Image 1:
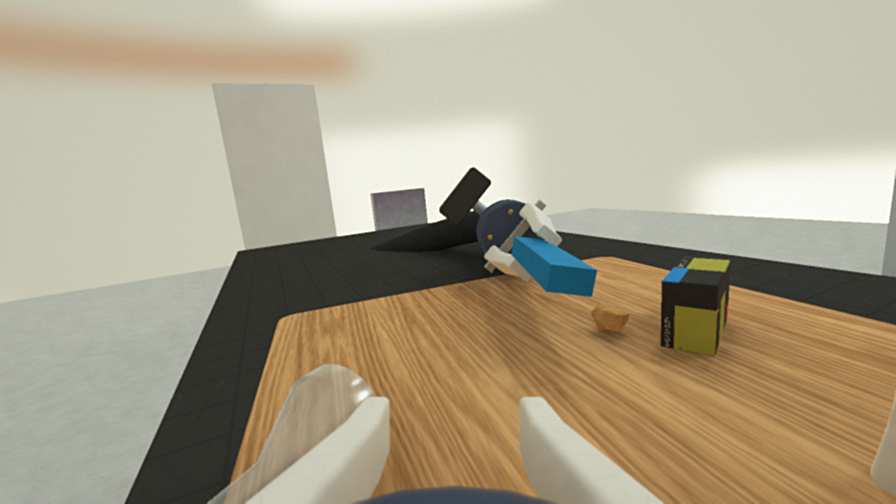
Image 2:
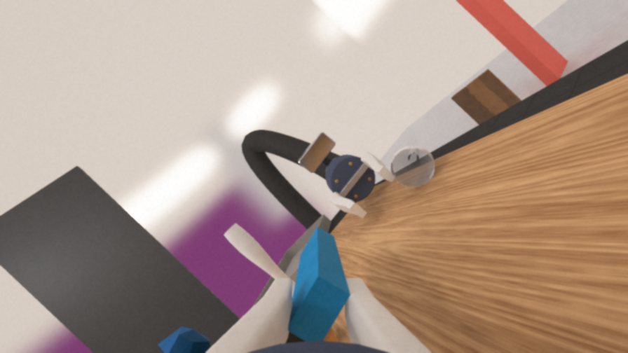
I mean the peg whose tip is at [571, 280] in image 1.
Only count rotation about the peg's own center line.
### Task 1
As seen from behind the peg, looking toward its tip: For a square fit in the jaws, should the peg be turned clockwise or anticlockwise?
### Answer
Anticlockwise

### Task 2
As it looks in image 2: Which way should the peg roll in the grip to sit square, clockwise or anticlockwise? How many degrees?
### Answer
Anticlockwise, 31 deg

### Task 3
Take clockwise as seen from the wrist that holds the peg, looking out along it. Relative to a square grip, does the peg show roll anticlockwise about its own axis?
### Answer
No
